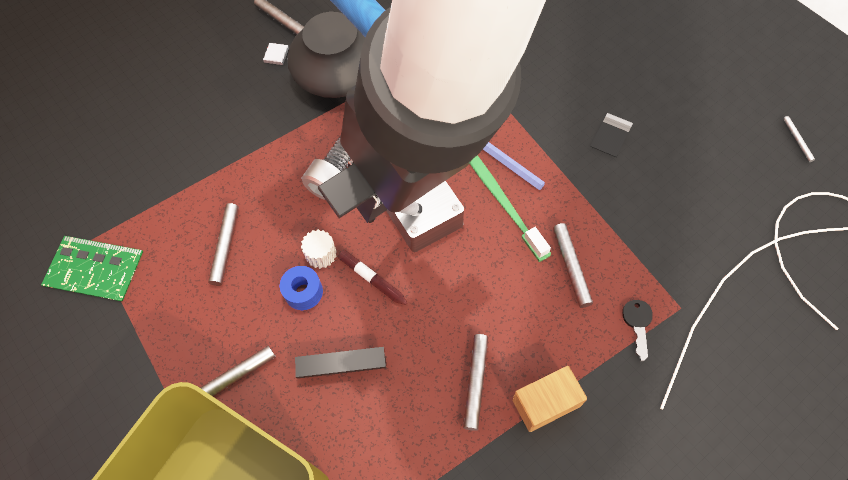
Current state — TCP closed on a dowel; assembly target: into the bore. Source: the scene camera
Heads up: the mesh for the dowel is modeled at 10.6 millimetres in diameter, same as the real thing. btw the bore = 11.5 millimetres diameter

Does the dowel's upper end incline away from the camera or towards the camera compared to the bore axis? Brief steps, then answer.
Lower end at (412,208)
10 mm back along its center line: (407,206)
If it were straight, that would be at (411,201)
The difference has a component of 3.8 px towards the camera
At about 1.19 px/mm, that's 3.8 / 1.19 = 3.2 mm
Its upper end leans asin(3.2 / 10) = 19° that way, so its lower end points away from the camera
Final answer: Towards

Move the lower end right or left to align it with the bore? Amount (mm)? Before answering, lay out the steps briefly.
Lower end at (412,208), bore at (415,209)
Gap along the axis ≈ 6.9 mm
Pushed straight in, it lands at (412,212)
Its miss has a component of 2.6 px left
Scale that way ≈ 1.31 px/mm
Offset = 2.6 / 1.31 = 2.0 mm
Final answer: Right, 2.0 mm

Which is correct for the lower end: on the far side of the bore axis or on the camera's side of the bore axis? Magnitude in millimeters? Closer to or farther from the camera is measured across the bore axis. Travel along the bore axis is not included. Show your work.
Lower end at (412,208), bore at (415,209)
Gap along the axis ≈ 6.9 mm
Pushed straight in, it lands at (412,212)
Its miss has a component of 2.9 px towards the camera
Scale that way ≈ 1.16 px/mm
Offset = 2.9 / 1.16 = 2.5 mm
Final answer: Camera's side, 2.5 mm

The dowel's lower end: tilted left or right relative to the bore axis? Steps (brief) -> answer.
Lower end at (412,208)
10 mm back along its center line: (407,206)
If it were straight, that would be at (411,201)
The difference has a component of 5.0 px left
At about 1.35 px/mm, that's 5.0 / 1.35 = 3.7 mm
Its upper end leans asin(3.7 / 10) = 22° that way, so its lower end points right
Final answer: Right
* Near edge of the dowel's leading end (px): (413,214)
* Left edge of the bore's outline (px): (407,209)
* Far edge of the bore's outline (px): (414,202)
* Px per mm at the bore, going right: 1.3
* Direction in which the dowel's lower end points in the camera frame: [0.36, 0.05, 0.93]
